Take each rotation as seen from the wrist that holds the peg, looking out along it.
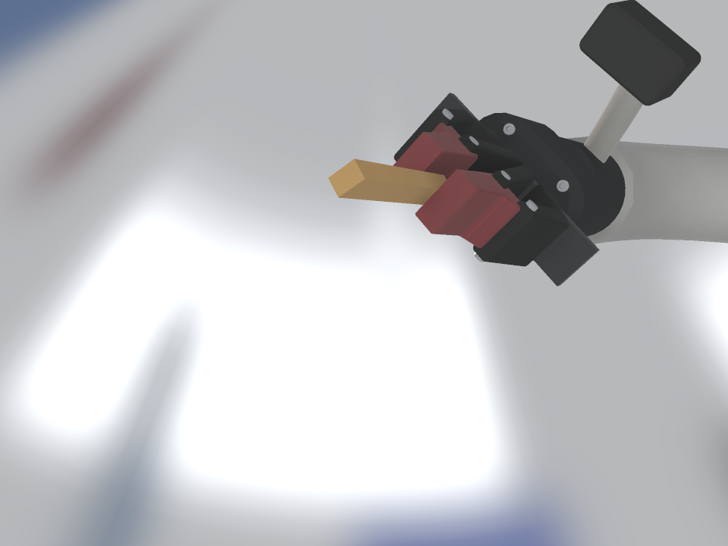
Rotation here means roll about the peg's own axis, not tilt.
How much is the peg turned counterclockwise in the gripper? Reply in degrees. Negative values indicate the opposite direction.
12
